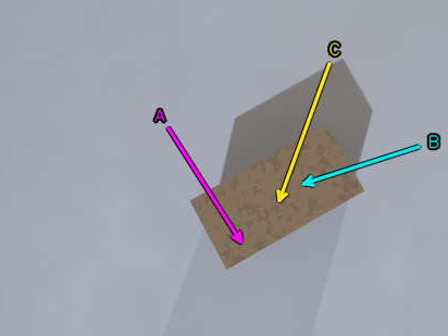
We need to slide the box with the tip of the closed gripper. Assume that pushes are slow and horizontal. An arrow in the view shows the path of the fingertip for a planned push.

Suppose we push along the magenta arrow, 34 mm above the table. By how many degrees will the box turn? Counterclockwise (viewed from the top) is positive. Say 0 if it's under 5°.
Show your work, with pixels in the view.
The push goes from (168, 128) to (240, 241).
In the view, it goes mostly down.
The center of mass is at (282, 190).
The push's line passes left of the center of mass.
Pushing down, left of the center of mass, turns it counterclockwise.
Answer: 51
